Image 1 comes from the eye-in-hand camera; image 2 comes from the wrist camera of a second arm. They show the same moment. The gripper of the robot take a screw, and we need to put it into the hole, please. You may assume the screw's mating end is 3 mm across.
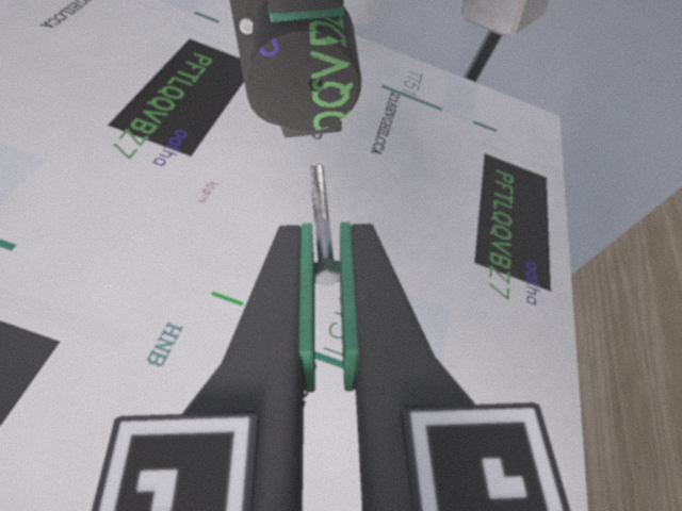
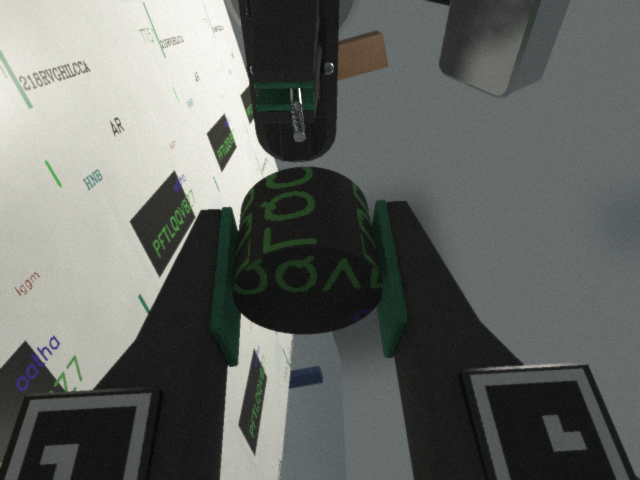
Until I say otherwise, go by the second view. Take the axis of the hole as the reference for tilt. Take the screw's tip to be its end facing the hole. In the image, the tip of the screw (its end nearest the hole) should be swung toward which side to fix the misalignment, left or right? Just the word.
left
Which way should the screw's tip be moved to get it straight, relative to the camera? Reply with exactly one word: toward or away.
toward
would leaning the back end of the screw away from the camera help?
yes
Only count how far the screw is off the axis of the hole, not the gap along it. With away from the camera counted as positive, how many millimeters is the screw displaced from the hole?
1 mm
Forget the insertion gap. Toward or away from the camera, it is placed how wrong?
Too far away from the camera
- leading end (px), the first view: [316, 168]
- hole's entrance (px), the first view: [315, 85]
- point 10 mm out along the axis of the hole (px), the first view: [317, 113]
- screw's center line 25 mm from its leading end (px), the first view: [327, 275]
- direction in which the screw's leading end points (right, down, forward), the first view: [-0.10, -0.84, 0.54]
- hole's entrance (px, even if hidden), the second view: [308, 205]
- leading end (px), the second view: [299, 137]
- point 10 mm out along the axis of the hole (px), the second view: [306, 174]
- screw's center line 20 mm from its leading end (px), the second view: [295, 93]
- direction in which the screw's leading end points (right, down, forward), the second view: [0.09, 0.76, -0.64]
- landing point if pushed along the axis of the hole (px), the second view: [302, 208]
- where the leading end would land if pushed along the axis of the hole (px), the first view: [312, 89]
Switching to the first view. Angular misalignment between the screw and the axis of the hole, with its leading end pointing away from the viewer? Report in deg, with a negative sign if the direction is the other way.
-2.0
